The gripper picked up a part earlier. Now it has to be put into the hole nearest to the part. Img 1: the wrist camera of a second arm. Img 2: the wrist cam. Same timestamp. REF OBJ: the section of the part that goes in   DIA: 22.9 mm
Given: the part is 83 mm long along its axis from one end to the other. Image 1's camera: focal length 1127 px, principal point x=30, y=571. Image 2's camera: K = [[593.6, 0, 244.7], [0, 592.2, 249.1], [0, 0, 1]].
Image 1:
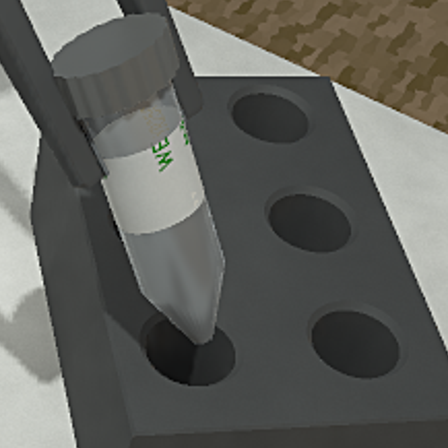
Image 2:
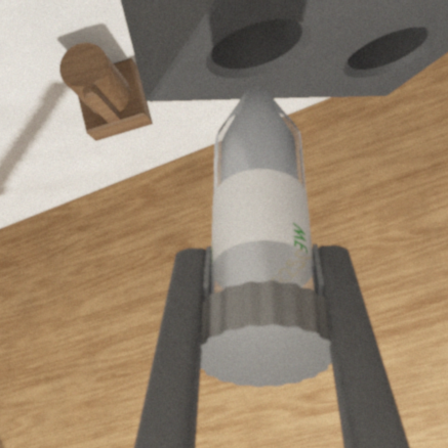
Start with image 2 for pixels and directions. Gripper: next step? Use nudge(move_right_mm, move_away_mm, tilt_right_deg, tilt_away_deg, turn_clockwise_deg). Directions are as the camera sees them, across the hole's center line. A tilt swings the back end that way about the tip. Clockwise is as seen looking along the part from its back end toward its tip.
nudge(3.9, -4.4, 9, 29, 0)
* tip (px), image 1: x=202, y=337
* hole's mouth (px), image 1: x=191, y=345
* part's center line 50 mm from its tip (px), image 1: x=149, y=174
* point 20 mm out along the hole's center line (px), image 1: x=208, y=295
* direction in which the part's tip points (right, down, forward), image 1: [0.36, 0.66, 0.65]
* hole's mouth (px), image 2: x=258, y=51
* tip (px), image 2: x=256, y=92
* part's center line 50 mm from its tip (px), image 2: x=261, y=231
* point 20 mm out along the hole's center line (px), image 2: x=277, y=116
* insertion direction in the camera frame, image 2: [-0.26, -0.95, 0.15]
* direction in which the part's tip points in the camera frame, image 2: [-0.01, -0.81, 0.59]
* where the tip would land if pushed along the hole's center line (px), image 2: x=247, y=61
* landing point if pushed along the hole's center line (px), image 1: x=194, y=361
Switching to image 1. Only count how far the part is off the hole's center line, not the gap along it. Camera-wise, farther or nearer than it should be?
Nearer
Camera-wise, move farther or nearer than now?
Farther
